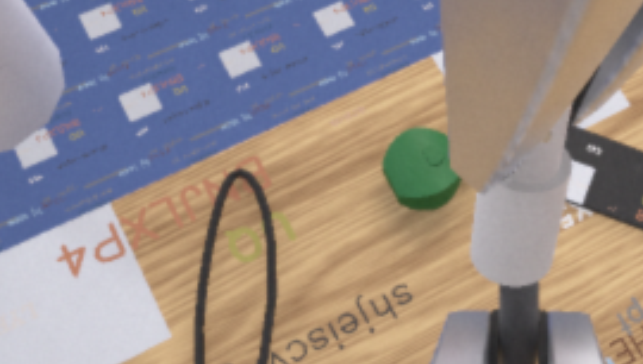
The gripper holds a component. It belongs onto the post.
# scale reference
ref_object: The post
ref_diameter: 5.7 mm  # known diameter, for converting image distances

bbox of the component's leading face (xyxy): [470, 225, 552, 287]
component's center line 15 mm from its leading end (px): [524, 174]

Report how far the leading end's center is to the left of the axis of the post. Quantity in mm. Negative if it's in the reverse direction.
+1.1

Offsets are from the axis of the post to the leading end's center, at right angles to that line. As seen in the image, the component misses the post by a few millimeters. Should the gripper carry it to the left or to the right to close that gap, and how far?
To the right, 1.1 mm
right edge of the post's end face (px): [539, 286]

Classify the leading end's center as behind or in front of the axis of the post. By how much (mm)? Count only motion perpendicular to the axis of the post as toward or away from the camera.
in front, 0.6 mm
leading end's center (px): [511, 255]
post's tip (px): [519, 286]
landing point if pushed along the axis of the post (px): [511, 289]
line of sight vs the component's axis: 42 degrees
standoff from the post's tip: 6.3 mm
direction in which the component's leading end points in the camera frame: [-0.13, 0.72, 0.69]
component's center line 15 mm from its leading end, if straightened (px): [511, 167]

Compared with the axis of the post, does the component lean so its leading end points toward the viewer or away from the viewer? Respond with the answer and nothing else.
away

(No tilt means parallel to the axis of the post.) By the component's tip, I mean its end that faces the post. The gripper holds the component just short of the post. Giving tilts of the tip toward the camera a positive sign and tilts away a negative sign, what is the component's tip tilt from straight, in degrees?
-5°
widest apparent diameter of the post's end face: 41 px
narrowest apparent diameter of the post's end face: 29 px

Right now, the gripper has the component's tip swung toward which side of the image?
Left
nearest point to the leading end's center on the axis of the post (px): [519, 252]
